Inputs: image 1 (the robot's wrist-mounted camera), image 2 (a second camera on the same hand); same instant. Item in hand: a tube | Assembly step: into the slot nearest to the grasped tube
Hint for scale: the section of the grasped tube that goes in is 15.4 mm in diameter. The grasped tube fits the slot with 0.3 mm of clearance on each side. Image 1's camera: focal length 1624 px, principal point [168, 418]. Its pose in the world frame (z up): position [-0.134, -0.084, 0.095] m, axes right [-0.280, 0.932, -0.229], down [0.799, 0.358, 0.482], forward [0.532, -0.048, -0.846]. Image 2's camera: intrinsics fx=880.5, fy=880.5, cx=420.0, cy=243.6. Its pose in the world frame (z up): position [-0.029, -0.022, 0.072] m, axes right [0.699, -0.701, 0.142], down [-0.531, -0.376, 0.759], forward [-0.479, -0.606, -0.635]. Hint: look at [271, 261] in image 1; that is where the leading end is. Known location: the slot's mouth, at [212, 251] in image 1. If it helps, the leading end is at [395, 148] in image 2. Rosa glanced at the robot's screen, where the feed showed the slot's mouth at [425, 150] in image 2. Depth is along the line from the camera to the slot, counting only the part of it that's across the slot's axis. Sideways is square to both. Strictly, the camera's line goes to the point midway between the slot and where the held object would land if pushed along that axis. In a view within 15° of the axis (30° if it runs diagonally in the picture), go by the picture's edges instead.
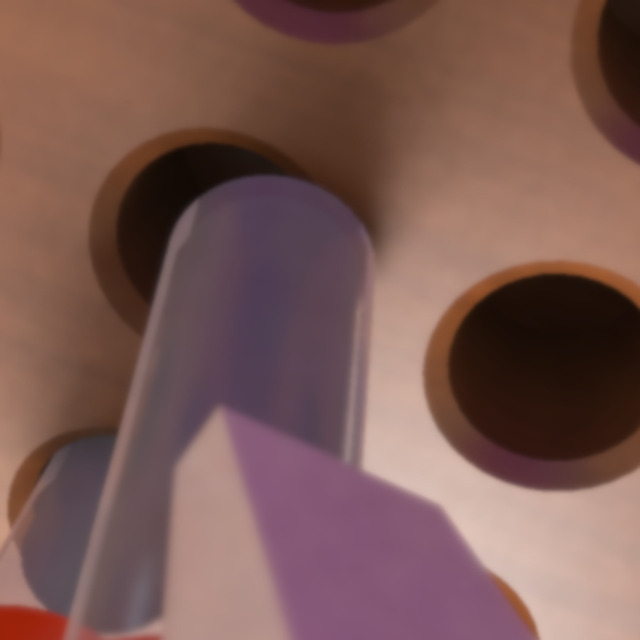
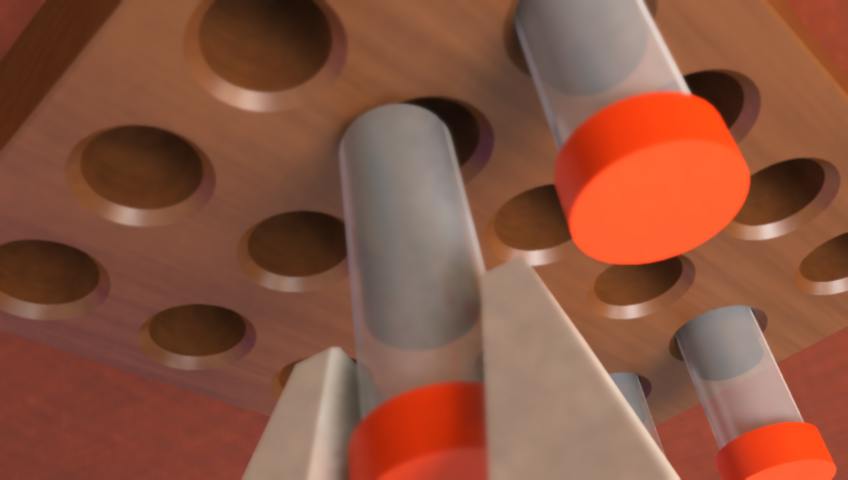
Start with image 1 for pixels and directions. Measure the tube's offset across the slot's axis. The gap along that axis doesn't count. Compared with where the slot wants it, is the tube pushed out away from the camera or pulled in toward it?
Pulled in
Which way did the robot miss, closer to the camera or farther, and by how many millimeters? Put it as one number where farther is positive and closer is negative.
-2.0 mm
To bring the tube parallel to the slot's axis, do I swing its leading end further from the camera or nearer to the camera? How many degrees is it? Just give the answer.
further, 5°
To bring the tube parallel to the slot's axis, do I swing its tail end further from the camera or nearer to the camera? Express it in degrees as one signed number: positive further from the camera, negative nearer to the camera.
-5
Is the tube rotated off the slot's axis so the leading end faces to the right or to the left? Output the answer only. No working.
left
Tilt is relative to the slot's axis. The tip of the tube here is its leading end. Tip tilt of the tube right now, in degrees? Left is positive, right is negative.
+8°
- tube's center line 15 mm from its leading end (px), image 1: [252, 377]
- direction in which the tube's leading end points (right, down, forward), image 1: [0.14, -0.60, 0.79]
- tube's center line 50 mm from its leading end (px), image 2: [447, 453]
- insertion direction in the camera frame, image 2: [-0.14, -0.76, 0.63]
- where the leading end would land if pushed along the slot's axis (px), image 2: [394, 142]
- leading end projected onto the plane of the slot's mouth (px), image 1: [274, 254]
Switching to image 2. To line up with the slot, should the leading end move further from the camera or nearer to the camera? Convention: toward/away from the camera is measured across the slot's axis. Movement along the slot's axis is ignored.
further
